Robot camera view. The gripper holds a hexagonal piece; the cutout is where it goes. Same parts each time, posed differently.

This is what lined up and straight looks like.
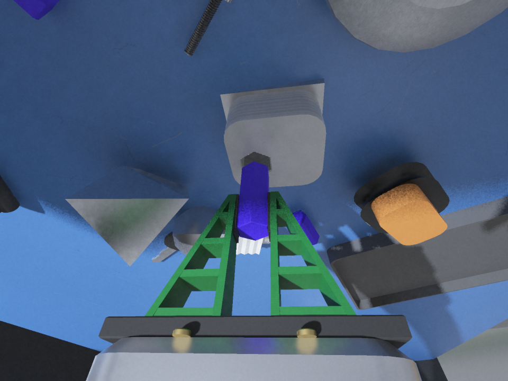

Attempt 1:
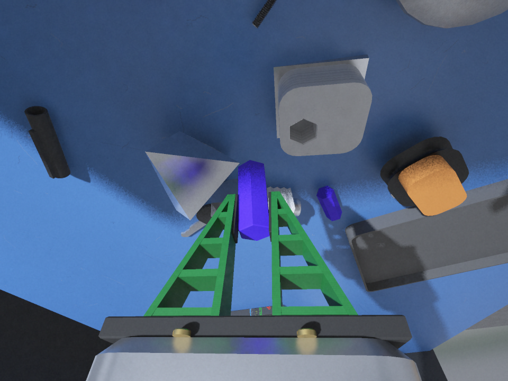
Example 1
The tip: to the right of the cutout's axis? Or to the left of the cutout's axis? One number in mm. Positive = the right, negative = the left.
-28.1
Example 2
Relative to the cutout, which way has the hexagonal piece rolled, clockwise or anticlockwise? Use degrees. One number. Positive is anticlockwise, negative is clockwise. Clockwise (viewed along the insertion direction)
1.4
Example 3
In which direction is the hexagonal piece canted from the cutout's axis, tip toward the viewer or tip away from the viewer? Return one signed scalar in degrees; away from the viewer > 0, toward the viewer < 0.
-4.8
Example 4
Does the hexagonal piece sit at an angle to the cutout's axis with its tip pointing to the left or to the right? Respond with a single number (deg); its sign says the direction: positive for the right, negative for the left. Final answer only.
-3.8
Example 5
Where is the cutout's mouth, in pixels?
(303, 132)
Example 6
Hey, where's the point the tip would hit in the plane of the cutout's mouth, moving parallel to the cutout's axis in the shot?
(253, 133)

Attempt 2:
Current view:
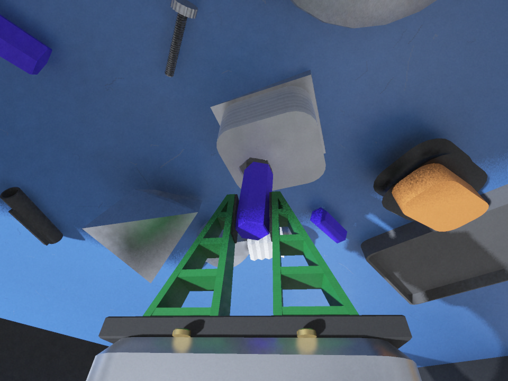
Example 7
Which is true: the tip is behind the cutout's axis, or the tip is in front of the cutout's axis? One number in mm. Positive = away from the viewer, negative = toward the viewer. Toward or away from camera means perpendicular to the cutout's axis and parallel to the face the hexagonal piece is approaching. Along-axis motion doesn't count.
-0.7
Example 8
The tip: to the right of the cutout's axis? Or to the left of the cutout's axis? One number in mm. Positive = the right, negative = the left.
1.6
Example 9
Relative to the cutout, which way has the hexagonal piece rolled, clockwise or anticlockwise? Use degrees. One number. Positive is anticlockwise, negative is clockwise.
2.6
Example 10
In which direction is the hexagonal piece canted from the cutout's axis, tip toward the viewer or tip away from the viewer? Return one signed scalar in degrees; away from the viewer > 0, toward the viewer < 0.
0.1
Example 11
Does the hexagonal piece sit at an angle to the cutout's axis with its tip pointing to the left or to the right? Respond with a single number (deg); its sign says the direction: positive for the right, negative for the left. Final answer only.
3.5
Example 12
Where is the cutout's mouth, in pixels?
(255, 170)
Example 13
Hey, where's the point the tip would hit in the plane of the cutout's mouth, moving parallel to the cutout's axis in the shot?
(258, 169)

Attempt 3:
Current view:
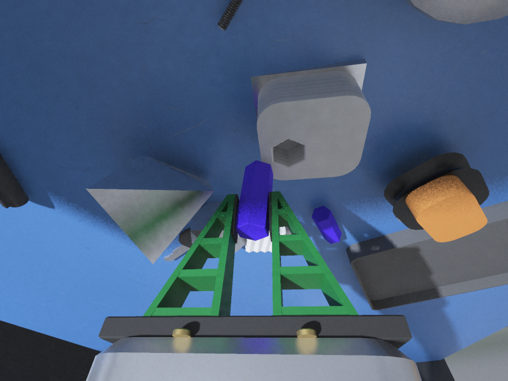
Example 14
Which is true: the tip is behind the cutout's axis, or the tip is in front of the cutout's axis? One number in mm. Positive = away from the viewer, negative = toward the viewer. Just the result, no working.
8.4
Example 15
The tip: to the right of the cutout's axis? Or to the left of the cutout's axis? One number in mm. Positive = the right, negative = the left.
-14.3
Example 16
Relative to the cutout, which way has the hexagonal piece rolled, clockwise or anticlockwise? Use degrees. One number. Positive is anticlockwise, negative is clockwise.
6.1
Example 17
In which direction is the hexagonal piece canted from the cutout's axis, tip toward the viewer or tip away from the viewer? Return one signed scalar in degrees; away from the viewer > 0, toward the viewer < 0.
-2.5
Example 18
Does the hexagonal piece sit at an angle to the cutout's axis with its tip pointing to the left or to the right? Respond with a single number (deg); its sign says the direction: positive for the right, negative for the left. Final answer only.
4.3
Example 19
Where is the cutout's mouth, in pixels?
(288, 154)
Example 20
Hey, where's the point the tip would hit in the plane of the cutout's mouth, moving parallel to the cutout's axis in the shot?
(259, 168)

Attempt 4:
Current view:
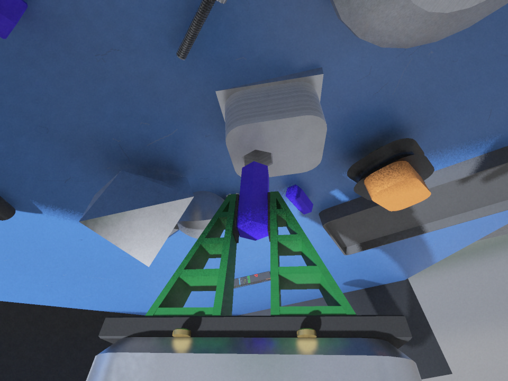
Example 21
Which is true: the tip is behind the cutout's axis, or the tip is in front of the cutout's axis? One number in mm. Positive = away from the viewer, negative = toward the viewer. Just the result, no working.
-1.5
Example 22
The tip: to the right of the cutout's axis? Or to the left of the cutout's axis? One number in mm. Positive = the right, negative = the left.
-1.5
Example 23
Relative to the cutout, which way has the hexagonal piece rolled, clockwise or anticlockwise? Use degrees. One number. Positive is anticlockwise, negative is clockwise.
0.0
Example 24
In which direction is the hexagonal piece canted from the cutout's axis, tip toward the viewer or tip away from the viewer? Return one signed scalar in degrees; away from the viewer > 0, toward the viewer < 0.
12.3
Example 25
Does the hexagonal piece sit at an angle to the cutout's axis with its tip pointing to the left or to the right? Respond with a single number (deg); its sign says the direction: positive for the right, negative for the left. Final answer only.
5.3
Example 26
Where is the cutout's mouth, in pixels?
(257, 160)
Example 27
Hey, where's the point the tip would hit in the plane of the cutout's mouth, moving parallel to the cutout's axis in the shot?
(254, 159)

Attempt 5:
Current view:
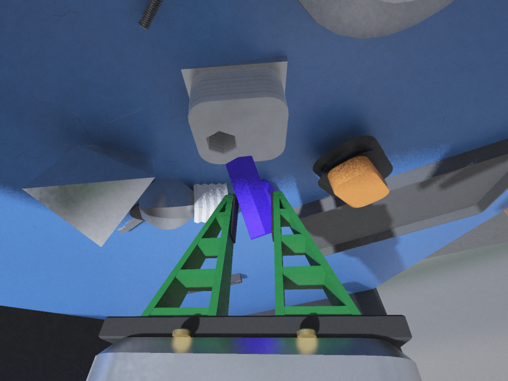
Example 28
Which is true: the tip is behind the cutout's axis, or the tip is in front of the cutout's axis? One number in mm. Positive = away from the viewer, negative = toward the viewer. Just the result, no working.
-6.3
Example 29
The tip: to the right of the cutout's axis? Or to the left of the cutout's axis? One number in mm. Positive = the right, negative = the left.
8.3
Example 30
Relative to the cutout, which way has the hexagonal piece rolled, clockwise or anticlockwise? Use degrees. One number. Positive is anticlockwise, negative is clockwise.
1.4
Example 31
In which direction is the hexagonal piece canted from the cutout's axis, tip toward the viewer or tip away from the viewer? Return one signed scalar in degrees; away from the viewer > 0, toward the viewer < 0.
-18.1
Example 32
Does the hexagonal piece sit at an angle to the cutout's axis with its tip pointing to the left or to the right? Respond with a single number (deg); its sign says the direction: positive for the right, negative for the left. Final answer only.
-16.1
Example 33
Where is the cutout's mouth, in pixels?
(221, 143)
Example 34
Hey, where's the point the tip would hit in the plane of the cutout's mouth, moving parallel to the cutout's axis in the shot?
(237, 134)

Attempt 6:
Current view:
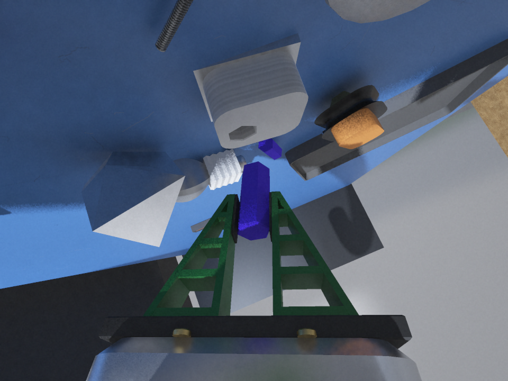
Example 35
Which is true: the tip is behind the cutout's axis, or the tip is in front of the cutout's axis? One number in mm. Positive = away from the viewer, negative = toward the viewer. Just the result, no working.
-5.3
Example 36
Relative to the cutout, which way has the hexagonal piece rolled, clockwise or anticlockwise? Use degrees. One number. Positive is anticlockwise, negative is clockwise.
-14.1
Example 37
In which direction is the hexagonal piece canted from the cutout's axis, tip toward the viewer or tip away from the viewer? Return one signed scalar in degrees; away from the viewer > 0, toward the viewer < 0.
32.5
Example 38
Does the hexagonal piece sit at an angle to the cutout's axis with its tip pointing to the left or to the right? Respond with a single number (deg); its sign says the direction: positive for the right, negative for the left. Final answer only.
13.8
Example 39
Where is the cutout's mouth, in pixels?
(242, 133)
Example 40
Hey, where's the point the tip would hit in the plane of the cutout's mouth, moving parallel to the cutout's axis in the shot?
(242, 129)

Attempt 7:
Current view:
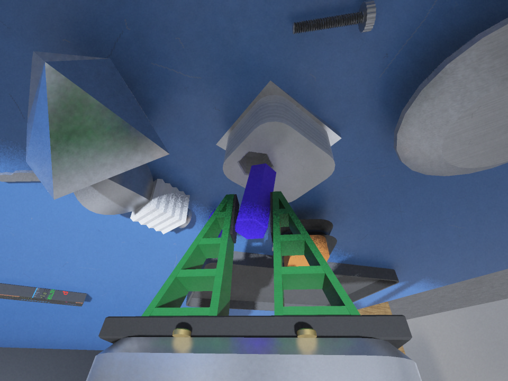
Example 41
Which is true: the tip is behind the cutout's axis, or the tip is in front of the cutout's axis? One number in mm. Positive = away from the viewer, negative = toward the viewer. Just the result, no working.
4.9
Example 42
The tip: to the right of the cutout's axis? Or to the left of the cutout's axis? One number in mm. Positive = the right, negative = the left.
3.6
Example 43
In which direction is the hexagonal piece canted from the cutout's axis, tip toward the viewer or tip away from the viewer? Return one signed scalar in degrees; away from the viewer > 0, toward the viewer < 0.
4.8
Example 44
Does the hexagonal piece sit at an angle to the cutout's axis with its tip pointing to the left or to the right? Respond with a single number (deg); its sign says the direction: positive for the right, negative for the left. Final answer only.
7.0
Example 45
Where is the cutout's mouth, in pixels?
(255, 164)
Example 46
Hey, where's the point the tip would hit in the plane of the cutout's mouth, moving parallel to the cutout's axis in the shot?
(262, 172)
